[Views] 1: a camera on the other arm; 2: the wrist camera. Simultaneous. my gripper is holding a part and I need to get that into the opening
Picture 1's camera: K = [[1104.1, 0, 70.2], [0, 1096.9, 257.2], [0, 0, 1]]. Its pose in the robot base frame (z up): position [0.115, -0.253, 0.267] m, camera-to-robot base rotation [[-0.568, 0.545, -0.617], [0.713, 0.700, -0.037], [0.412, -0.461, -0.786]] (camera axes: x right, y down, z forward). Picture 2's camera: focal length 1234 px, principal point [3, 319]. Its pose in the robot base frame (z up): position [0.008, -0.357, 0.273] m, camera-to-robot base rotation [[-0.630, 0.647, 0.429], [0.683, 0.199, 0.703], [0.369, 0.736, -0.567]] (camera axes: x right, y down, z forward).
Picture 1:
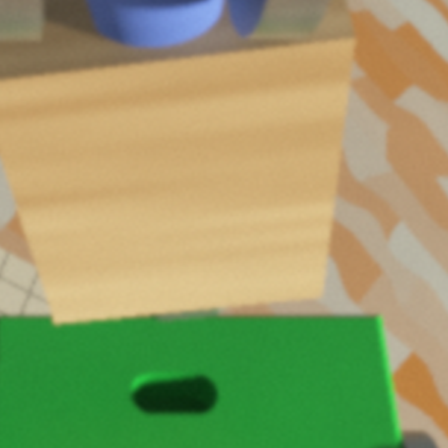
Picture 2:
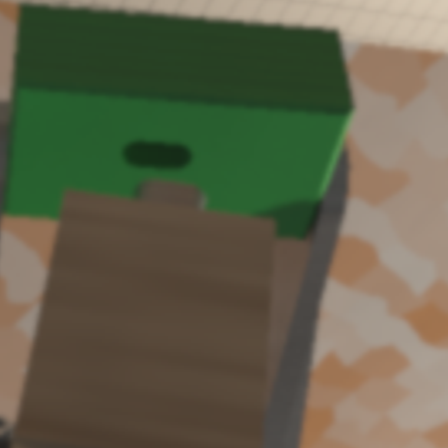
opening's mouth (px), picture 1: [174, 393]
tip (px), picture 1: [185, 300]
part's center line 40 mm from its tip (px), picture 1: [156, 3]
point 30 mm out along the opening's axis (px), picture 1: [205, 236]
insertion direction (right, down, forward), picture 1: [0.00, 0.51, 0.86]
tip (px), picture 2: [169, 193]
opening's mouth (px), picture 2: [156, 155]
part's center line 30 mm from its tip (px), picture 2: [141, 401]
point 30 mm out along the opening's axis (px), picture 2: [166, 344]
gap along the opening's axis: 11.2 mm
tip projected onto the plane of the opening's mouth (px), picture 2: [166, 128]
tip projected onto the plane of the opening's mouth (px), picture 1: [175, 353]
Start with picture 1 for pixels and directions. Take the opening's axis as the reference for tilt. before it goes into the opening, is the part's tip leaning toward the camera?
no
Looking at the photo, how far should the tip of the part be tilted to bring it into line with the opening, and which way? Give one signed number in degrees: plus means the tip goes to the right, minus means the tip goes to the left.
-7°
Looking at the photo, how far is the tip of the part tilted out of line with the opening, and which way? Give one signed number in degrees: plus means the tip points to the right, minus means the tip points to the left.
7°
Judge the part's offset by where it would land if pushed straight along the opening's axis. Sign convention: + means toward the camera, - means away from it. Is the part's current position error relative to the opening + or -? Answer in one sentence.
The error is -.
